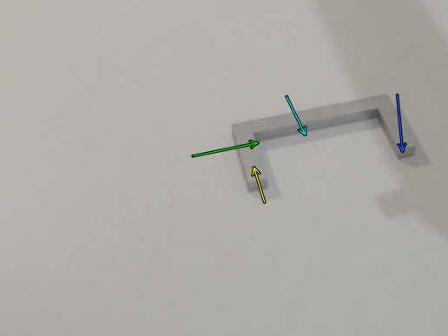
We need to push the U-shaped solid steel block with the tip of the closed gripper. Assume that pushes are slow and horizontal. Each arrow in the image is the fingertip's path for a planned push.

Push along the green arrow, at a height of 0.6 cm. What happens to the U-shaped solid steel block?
It slides along with almost no turn.
